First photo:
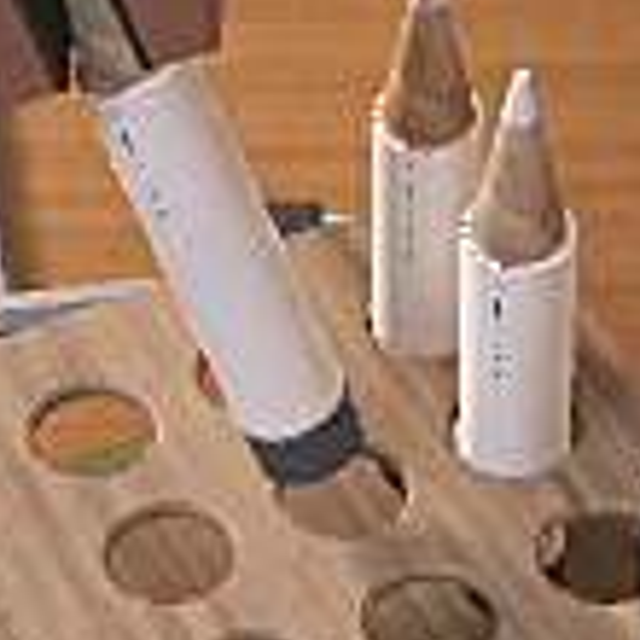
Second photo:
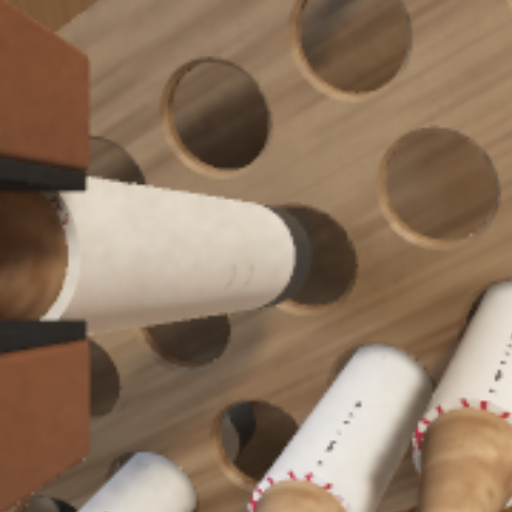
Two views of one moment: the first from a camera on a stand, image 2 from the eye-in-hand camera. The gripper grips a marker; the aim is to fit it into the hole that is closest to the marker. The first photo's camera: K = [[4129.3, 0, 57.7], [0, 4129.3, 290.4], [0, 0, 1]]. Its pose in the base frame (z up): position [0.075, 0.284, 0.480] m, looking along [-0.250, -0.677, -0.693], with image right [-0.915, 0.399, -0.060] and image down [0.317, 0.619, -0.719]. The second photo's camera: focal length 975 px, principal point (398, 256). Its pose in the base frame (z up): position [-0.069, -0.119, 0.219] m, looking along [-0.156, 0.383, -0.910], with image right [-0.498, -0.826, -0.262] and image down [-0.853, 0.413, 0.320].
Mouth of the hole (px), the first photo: (344, 488)
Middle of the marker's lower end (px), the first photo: (314, 450)
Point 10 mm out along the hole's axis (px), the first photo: (343, 435)
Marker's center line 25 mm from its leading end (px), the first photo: (247, 307)
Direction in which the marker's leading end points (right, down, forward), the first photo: [0.37, 0.74, 0.56]
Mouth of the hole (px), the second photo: (300, 261)
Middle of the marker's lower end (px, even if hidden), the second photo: (264, 256)
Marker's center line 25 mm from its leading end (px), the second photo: (196, 256)
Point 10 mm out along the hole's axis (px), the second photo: (276, 283)
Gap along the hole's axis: 9.0 mm
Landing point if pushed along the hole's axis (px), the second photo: (287, 237)
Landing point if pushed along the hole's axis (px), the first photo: (315, 498)

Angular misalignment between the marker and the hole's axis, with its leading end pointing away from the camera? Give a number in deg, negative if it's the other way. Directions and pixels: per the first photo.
-6

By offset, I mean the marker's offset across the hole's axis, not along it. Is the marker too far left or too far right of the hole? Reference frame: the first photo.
left

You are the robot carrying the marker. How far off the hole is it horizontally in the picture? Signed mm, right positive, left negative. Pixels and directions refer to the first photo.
-3.9 mm

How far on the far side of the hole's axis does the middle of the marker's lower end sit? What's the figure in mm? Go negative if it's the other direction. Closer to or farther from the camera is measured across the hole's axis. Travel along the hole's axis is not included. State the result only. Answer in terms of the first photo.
-1.7

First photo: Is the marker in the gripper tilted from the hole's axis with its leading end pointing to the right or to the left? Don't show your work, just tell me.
Right

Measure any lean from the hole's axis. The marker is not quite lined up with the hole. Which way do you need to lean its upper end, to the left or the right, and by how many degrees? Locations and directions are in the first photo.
To the right, 19°

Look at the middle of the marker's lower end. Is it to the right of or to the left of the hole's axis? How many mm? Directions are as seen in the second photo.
2.1 mm left

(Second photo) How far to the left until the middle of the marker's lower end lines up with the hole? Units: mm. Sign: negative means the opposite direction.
-2.1
